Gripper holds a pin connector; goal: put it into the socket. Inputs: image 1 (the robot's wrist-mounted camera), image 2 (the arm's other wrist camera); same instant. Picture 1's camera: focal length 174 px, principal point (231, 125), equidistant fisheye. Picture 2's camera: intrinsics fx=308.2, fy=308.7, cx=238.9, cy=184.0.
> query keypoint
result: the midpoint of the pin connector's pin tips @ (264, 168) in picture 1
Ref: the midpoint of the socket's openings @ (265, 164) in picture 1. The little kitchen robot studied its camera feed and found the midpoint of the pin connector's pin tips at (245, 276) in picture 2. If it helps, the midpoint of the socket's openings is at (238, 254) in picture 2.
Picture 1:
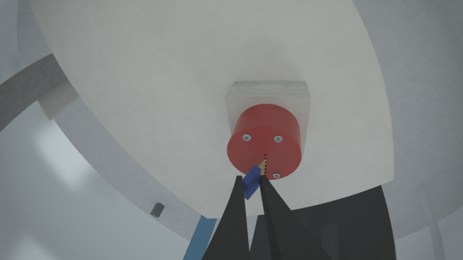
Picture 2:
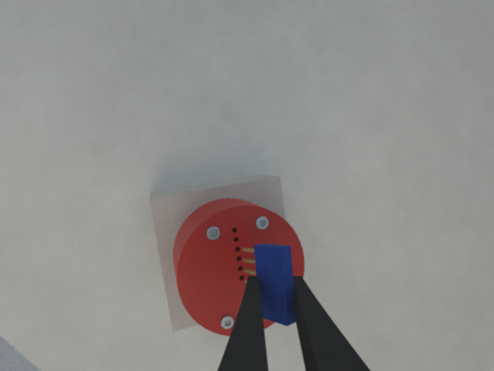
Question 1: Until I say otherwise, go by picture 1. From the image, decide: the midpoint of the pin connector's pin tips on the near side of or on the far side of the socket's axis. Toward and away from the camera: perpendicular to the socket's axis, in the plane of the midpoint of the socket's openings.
Near side
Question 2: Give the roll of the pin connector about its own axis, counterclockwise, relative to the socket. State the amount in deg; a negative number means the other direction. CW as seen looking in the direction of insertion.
-8
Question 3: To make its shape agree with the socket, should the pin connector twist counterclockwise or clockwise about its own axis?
Counterclockwise
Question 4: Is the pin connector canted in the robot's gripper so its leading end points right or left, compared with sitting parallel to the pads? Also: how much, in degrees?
Right, 40 degrees
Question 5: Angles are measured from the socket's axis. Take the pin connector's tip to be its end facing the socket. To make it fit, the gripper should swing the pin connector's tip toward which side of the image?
Left
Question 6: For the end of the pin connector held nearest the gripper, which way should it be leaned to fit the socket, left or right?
right
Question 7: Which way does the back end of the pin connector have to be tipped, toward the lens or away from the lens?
Toward the lens
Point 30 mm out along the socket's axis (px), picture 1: (260, 190)
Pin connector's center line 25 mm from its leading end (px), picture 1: (246, 189)
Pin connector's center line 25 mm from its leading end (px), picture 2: (285, 284)
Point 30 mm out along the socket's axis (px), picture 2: (257, 274)
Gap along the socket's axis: 11.2 mm
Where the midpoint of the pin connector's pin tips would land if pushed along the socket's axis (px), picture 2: (239, 268)
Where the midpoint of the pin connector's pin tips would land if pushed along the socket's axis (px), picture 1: (265, 158)
